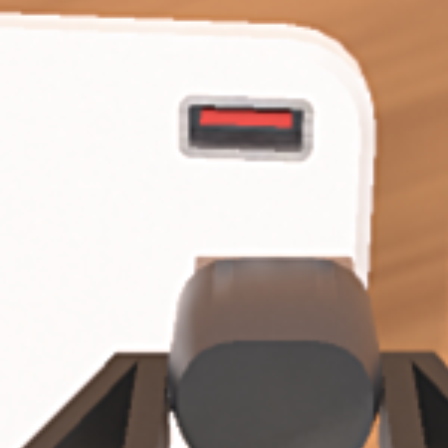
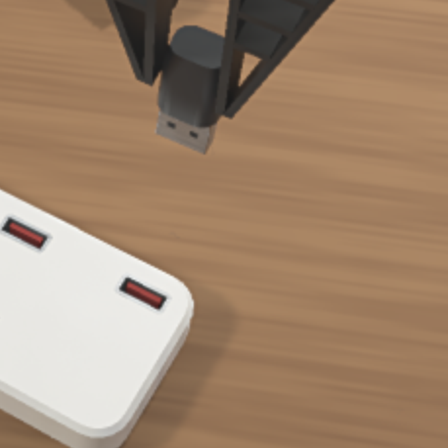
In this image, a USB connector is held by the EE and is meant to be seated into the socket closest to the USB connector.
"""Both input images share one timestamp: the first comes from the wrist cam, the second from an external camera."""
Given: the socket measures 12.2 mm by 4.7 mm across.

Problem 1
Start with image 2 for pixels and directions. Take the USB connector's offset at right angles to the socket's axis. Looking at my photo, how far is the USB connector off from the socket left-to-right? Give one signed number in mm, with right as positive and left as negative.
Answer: +3 mm
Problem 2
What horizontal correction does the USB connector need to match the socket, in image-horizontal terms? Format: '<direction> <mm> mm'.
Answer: left 3 mm
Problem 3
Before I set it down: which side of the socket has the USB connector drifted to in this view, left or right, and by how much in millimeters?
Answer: Right, 3 millimeters
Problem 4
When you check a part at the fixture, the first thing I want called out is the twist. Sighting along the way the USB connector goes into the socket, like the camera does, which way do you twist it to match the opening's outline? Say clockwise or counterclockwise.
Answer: clockwise
